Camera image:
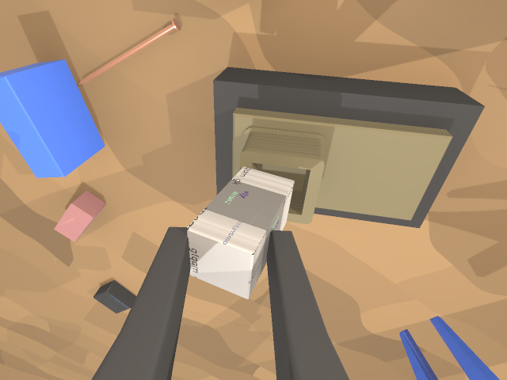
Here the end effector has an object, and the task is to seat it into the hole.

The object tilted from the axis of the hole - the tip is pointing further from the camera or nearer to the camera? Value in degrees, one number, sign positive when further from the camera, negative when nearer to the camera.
0
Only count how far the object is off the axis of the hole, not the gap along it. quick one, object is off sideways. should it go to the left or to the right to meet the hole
to the right
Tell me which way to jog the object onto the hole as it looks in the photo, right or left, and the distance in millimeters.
Right, 5 millimeters
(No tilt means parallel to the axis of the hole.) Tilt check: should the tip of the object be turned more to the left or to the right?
left
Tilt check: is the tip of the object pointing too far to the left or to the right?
right
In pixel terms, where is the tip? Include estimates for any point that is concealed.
(266, 194)
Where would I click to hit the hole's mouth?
(278, 190)
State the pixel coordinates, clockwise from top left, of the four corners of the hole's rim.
(252, 162), (310, 169), (301, 215), (249, 207)
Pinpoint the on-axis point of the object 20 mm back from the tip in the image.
(246, 224)
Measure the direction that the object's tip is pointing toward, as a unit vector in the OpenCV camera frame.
[0.38, -0.51, 0.77]
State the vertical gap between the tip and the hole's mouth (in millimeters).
5 mm
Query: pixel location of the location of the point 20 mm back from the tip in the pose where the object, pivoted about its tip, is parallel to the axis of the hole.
(259, 227)
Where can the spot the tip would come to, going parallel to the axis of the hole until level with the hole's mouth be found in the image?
(267, 188)
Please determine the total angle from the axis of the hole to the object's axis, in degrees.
14 deg
